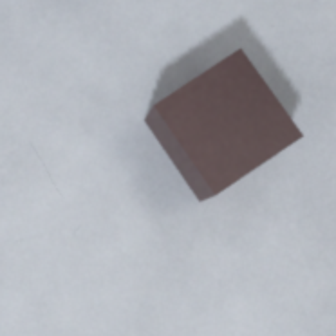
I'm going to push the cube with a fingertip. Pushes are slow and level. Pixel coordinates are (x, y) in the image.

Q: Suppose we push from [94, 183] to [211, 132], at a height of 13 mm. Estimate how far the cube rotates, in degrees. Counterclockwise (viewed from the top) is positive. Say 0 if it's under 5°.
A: 0
